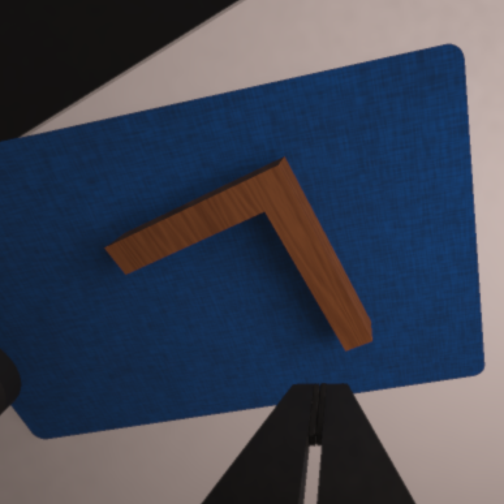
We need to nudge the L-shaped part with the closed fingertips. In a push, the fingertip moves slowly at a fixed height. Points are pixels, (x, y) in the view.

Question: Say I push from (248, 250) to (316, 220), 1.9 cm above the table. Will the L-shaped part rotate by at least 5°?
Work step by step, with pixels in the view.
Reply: In the view, it goes mostly right.
The center of mass is at (263, 244). Projected to the push's height, it's at (261, 248).
The push's line passes through the center of mass.
Pushing right, through the center of mass, slides it with almost no turn.
Answer: No
